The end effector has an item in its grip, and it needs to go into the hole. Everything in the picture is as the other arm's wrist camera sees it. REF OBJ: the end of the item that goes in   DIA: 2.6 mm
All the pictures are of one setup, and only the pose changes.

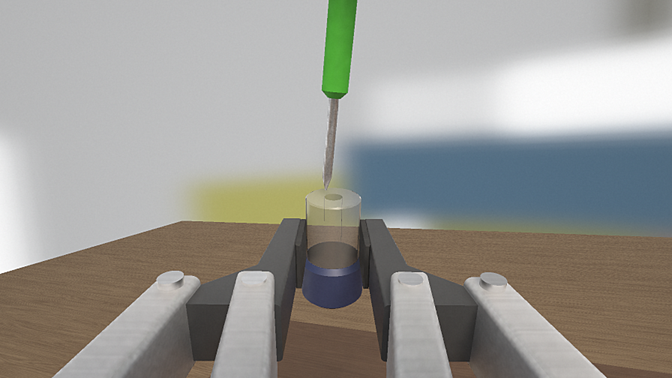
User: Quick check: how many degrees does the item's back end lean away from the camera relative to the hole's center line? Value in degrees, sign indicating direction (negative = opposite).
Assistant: 2
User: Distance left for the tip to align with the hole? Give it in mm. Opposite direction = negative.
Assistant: -2.1
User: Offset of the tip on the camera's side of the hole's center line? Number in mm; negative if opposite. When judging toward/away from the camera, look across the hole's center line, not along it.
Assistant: 0.4
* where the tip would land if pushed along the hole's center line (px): (325, 197)

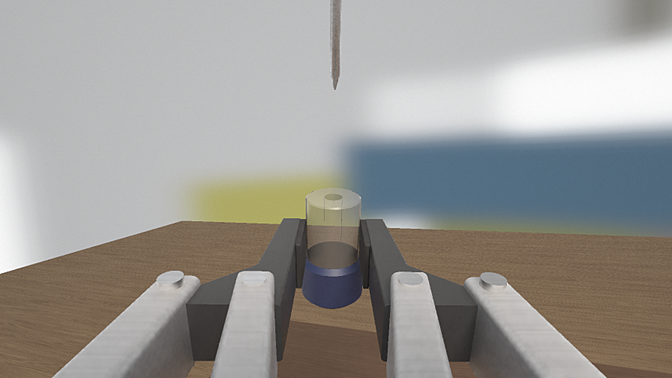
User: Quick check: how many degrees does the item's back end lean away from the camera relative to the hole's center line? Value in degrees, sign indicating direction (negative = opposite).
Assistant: 0
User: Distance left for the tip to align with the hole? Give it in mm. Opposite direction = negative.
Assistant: 0.0
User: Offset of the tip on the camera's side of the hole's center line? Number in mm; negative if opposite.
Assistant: 0.0
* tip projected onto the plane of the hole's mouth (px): (333, 197)

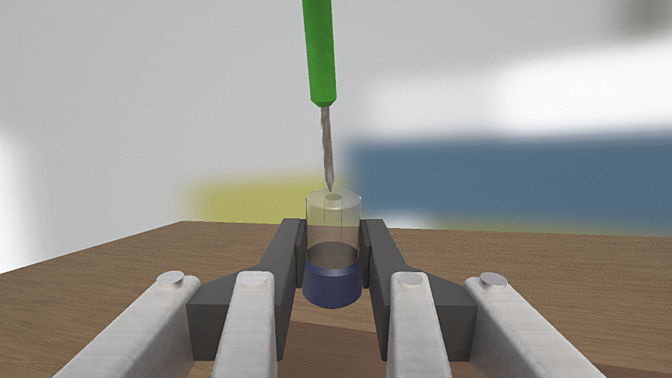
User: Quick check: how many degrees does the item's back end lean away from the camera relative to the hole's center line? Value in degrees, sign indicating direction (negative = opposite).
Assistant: -5
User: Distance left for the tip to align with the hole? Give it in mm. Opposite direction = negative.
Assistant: -0.8
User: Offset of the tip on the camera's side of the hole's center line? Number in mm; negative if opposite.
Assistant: -3.5
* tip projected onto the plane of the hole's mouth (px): (330, 192)

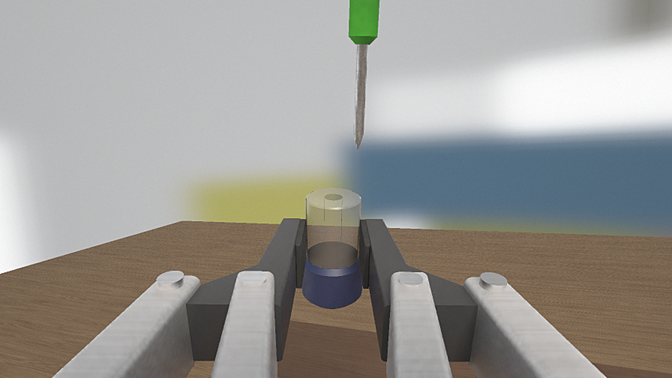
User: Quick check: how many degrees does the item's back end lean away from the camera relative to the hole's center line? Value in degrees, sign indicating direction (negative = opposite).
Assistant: 0
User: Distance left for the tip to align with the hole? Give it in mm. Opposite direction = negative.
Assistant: 6.2
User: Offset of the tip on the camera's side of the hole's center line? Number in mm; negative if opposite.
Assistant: 2.9
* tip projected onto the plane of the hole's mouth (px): (355, 201)

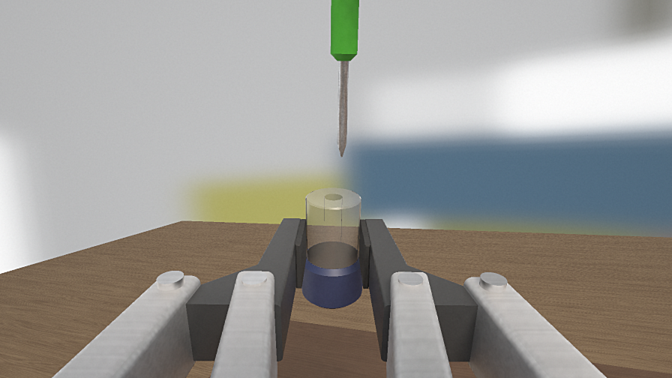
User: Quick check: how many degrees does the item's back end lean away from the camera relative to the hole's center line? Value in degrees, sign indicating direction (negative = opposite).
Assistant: 0
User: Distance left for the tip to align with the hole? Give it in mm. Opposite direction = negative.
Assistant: 2.1
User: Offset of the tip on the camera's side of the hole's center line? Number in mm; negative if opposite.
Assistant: -2.4
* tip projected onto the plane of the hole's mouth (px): (340, 194)

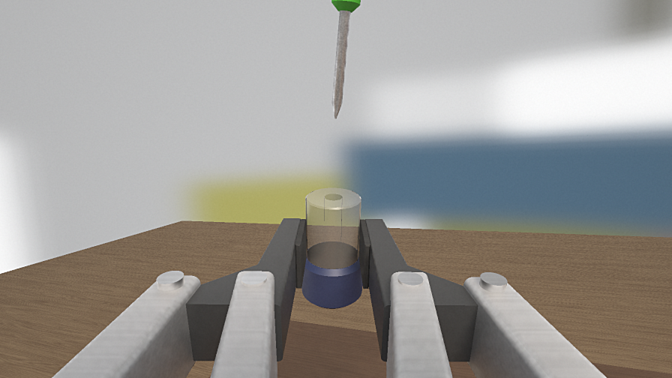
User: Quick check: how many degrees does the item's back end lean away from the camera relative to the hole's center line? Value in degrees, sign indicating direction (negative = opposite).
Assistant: 2
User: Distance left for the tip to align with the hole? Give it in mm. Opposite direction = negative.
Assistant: 0.3
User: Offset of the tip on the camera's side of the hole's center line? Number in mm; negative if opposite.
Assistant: 1.0
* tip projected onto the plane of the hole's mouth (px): (334, 198)

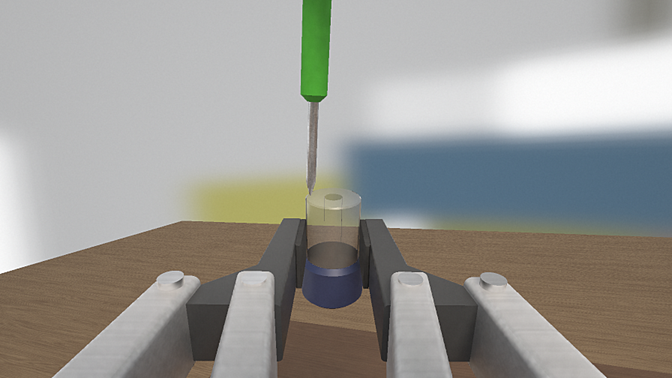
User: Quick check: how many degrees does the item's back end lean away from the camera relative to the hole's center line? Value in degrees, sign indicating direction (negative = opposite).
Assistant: 2
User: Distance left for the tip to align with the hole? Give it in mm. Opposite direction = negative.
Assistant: -6.3
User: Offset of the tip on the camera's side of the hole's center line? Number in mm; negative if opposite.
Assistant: 2.1
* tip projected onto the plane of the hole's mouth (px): (310, 199)

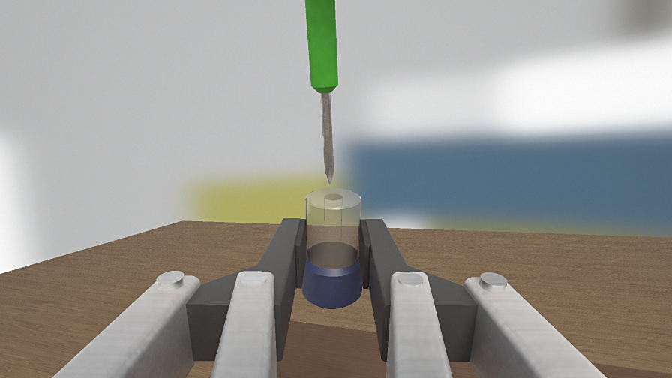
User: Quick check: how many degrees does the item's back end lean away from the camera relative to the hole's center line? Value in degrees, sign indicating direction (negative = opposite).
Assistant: -4
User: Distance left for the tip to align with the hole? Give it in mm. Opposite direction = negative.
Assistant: -0.9
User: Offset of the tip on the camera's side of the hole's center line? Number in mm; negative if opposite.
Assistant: -0.1
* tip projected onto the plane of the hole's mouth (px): (330, 196)
